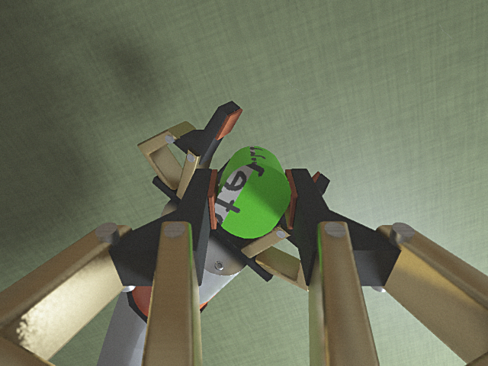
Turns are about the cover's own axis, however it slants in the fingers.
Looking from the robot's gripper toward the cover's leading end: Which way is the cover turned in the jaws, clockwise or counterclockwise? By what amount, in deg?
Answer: 29° clockwise

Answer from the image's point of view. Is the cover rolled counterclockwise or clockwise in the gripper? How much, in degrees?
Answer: 29° clockwise
